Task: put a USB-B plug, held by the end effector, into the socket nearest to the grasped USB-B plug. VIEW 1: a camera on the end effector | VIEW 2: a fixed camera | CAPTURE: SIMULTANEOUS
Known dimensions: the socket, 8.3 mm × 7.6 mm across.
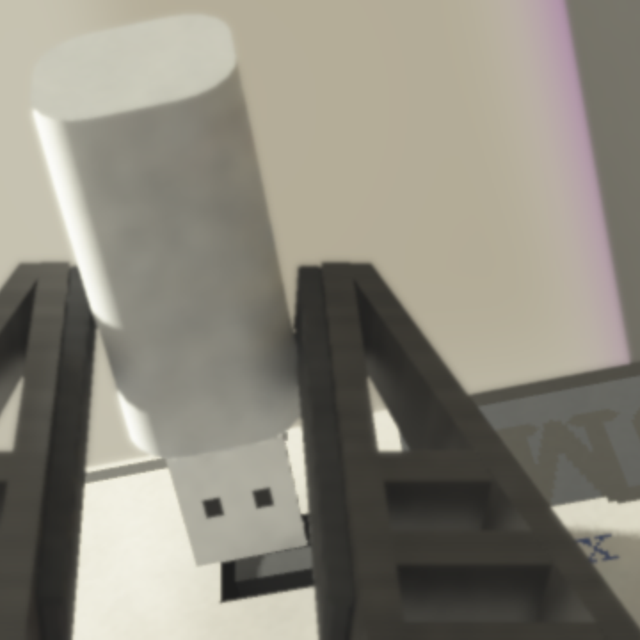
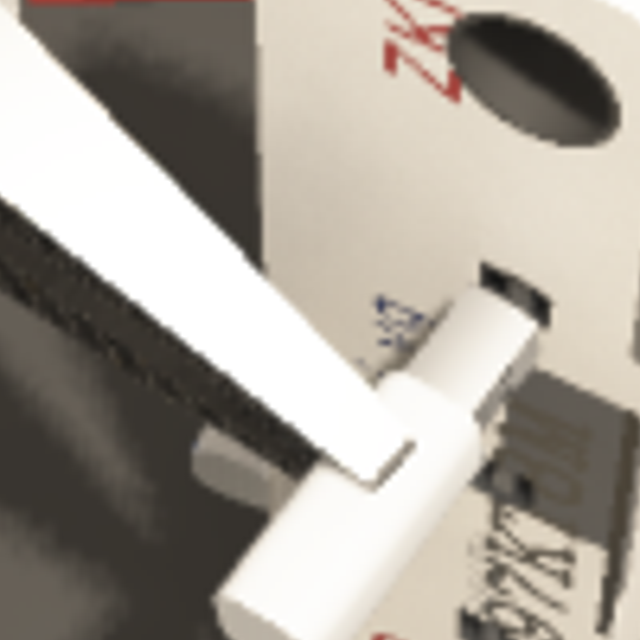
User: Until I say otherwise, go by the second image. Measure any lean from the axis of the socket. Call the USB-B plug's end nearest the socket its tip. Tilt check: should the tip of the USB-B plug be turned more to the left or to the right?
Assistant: left
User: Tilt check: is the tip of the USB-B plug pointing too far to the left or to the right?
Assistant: right
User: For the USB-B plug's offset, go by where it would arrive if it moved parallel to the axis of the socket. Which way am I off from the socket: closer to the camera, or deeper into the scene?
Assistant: Closer to the camera.
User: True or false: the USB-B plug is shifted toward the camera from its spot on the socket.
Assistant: True
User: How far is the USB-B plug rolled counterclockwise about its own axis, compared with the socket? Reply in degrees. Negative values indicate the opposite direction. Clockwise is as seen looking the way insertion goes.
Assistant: 5
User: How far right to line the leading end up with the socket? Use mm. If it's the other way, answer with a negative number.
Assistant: 0
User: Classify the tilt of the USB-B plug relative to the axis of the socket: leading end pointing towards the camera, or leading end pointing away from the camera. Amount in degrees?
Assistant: 5° towards
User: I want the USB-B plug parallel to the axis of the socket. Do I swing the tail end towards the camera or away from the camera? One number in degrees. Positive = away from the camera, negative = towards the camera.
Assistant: -5
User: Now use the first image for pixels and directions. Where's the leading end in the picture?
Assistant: (246, 519)
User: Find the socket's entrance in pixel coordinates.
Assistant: (275, 554)
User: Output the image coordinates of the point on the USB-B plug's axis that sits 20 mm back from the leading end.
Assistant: (194, 310)
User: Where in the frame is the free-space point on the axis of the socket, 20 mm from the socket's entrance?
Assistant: (206, 333)
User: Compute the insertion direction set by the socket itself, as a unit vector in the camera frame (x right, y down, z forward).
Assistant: [0.26, 0.89, 0.39]
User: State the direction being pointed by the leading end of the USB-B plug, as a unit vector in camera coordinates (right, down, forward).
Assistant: [0.19, 0.85, 0.49]
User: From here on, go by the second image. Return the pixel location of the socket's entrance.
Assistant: (515, 299)
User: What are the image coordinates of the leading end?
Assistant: (507, 320)
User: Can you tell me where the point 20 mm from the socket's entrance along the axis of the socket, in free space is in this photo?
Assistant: (416, 464)
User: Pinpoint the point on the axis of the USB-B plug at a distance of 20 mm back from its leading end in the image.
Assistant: (386, 482)
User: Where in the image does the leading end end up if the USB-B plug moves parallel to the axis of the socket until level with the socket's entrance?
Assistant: (523, 295)
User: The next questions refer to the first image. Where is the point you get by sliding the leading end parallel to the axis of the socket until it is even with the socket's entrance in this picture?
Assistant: (257, 550)
